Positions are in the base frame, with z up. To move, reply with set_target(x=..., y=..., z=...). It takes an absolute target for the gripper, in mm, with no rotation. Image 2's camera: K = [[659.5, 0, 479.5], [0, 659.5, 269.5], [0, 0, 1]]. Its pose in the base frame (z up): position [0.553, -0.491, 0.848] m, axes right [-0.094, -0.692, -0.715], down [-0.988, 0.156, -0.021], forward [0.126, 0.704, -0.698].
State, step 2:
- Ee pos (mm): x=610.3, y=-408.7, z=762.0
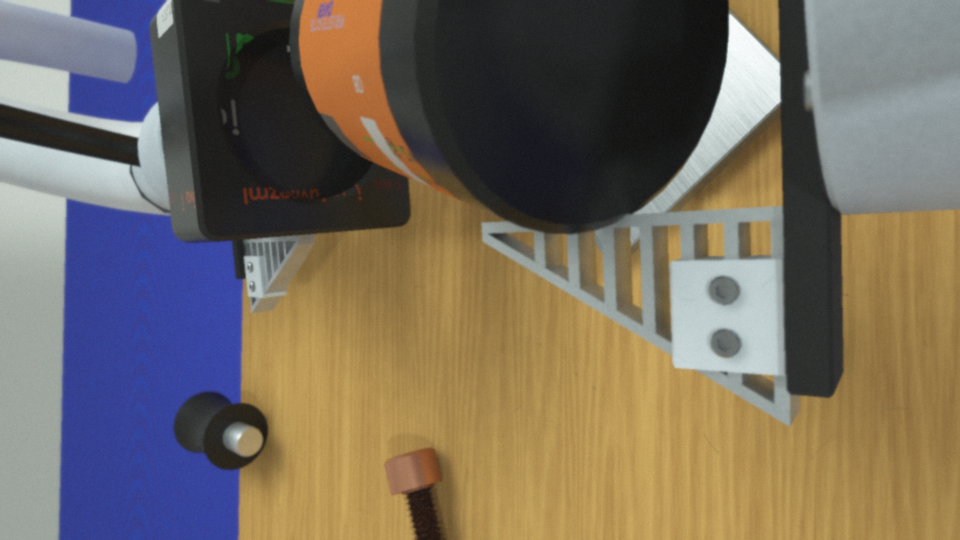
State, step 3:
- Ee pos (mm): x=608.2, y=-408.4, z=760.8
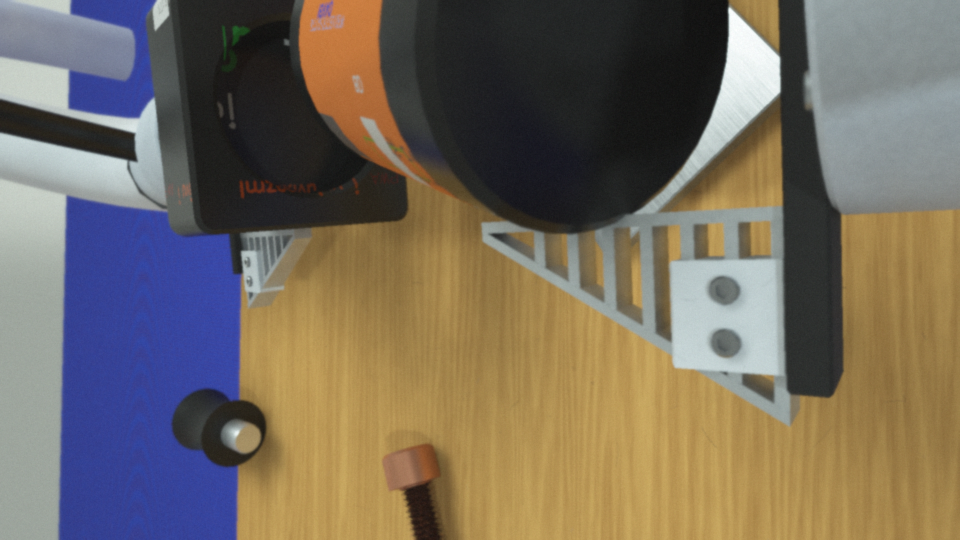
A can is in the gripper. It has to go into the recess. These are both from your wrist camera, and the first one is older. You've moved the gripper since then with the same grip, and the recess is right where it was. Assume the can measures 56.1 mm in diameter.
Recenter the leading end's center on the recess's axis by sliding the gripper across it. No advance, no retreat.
set_target(x=608.6, y=-409.3, z=753.3)

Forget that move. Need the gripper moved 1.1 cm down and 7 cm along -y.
set_target(x=608.2, y=-478.4, z=749.8)
